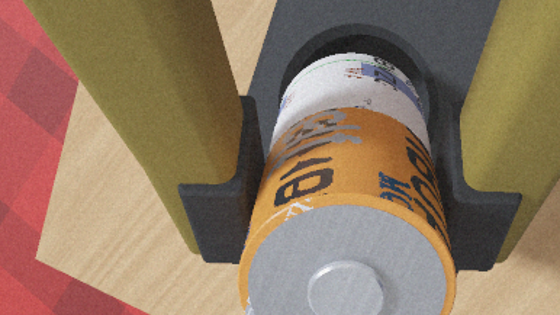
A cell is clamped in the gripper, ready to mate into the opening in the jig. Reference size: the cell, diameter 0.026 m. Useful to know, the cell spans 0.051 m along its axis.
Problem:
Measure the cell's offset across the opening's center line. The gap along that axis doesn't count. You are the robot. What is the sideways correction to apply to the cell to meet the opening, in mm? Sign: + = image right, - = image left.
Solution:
-1 mm
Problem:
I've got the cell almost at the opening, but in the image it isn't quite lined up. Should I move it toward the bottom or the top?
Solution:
top
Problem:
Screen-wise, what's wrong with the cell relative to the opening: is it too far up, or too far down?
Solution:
It's too far down on the screen.
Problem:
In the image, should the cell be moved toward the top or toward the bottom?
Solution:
Top
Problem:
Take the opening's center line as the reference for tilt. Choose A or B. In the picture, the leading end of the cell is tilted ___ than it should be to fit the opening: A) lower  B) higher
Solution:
B
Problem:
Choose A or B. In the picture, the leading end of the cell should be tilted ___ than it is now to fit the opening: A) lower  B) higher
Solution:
A
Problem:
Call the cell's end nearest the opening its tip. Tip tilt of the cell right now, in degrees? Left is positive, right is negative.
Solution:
+12.7°
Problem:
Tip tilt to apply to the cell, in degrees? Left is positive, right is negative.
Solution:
-12.7°
